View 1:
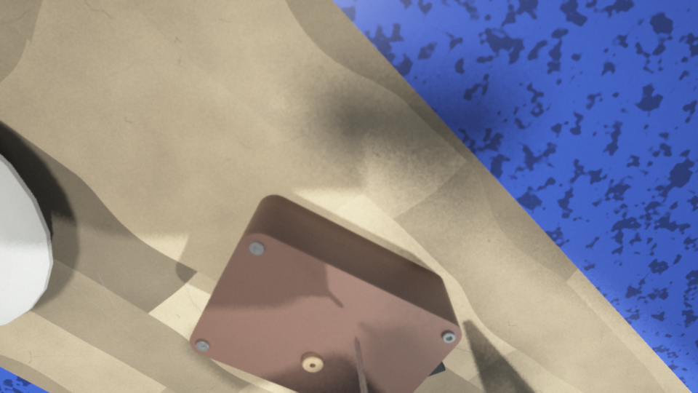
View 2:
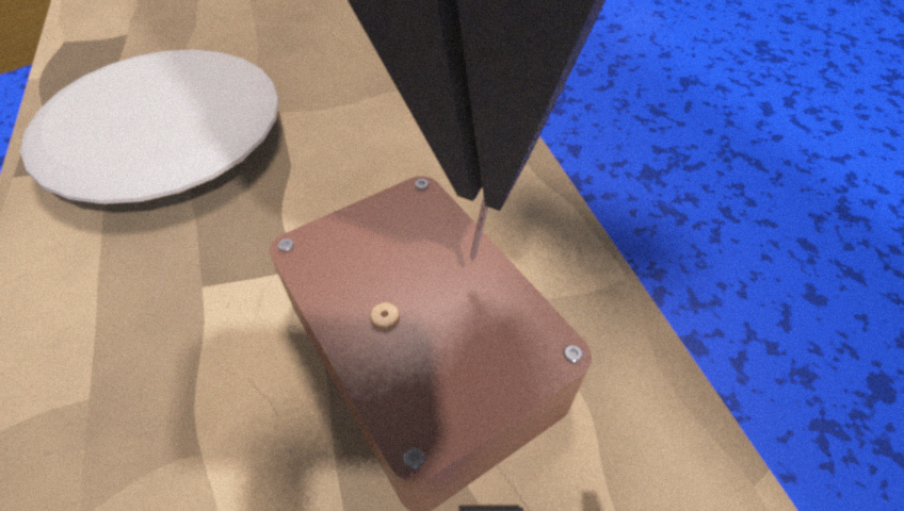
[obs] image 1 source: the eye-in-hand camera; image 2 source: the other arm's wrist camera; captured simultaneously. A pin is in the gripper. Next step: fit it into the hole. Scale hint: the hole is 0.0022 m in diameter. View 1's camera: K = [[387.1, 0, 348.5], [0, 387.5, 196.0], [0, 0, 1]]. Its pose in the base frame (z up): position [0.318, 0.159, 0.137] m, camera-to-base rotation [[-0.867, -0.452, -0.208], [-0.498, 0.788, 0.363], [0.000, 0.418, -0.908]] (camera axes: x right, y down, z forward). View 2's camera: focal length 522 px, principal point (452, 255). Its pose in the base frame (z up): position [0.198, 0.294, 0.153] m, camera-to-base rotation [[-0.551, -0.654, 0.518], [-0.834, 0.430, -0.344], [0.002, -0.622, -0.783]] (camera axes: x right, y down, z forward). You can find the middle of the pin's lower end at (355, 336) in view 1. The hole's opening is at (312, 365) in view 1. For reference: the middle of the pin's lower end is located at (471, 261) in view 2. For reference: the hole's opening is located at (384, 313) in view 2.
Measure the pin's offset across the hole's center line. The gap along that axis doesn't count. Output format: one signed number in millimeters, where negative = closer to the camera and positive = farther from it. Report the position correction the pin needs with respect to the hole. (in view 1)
22.3
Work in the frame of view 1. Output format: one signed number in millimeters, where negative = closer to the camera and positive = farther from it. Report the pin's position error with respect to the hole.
-22.3
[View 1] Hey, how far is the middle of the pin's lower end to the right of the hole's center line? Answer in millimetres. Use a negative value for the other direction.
14.6
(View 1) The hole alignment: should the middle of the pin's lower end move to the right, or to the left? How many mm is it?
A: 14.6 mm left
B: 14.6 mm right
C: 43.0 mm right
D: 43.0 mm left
A
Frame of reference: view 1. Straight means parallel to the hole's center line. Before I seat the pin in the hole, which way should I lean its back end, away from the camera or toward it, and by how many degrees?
Away from the camera, by 5 degrees.
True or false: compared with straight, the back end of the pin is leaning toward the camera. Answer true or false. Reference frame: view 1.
true
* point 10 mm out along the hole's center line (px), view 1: (310, 388)
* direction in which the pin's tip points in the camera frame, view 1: [-0.09, -0.34, 0.94]
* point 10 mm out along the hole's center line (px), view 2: (380, 292)
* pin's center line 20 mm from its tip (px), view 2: (483, 210)
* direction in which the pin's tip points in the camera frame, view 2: [-0.12, 0.64, 0.76]
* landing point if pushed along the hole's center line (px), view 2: (470, 277)
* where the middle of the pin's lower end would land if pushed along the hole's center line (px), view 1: (355, 320)
